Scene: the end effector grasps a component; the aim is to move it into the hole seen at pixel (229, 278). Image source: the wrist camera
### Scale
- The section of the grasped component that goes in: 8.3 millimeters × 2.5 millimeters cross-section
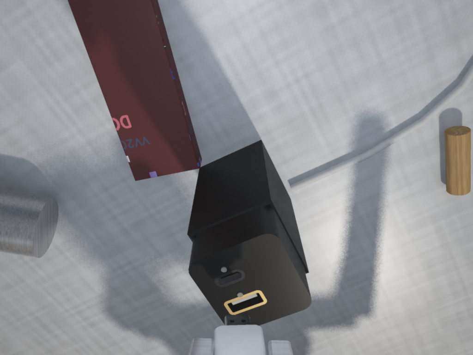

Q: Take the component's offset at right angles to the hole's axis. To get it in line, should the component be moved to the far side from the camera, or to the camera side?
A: To the camera side, 7.9 mm.
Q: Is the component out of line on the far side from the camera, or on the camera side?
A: On the far side from the camera, 7.9 mm.
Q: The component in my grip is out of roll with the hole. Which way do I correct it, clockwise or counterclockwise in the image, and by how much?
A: Counterclockwise, by 26.6°.
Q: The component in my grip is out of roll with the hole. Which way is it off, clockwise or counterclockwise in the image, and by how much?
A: Clockwise, by 26.6°.
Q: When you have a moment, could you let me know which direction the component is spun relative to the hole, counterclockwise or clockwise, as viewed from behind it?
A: Clockwise
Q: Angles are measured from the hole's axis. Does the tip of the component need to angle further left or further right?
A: Further right
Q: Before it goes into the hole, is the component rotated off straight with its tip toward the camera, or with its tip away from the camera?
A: It's rotated with its tip away from the camera.
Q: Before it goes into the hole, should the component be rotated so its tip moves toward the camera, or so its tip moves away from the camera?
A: It should be rotated so its tip moves toward the camera.
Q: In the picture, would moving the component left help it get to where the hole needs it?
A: Yes
